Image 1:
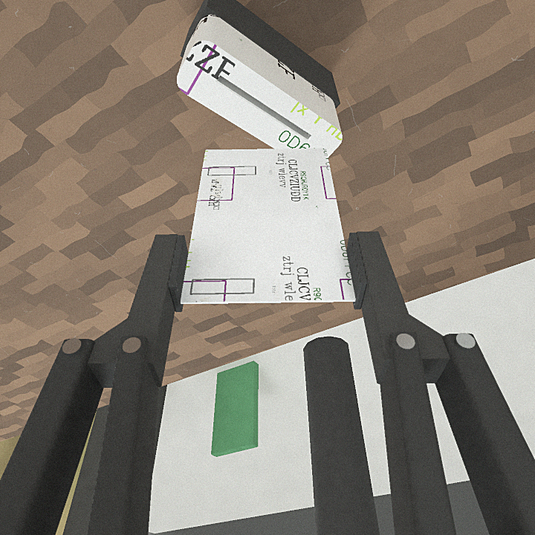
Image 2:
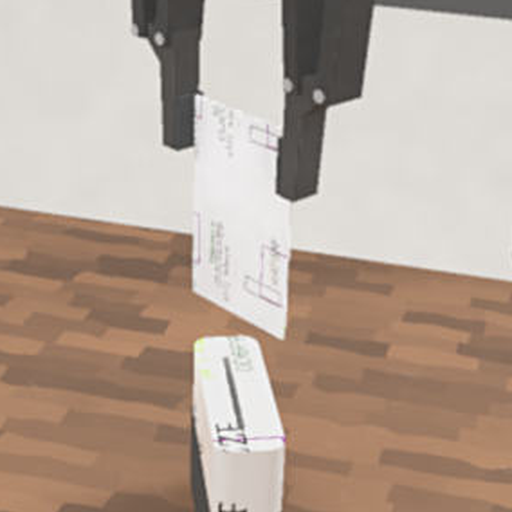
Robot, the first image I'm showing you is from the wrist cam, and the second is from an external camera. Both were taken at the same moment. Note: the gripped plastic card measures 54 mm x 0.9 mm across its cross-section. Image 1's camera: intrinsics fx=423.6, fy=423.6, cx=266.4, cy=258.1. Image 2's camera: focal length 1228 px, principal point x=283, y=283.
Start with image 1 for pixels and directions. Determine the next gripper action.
Twist the gripped plastic card 35.5° clockwise, as seen from its back end. Then slide it straight in.
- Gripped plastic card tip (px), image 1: x=265, y=149
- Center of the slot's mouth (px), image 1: x=266, y=109
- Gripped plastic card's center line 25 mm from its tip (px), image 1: x=266, y=183
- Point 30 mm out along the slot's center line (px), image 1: x=267, y=141
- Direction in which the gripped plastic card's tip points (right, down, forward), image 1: [-0.01, -0.72, 0.69]
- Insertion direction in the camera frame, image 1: [-0.01, -0.72, 0.69]
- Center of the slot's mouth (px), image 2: x=232, y=389
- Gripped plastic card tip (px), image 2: x=237, y=314
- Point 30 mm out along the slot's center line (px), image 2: x=234, y=327
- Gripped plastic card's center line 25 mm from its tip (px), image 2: x=239, y=259
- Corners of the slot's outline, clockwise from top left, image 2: x=221, y=355, x=228, y=355, x=245, y=426, x=237, y=427
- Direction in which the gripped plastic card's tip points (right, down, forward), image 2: [-0.05, 0.89, 0.46]
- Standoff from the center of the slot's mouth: 3.61 cm
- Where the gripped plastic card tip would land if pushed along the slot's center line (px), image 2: x=234, y=389
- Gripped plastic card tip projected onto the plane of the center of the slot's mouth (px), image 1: x=265, y=110
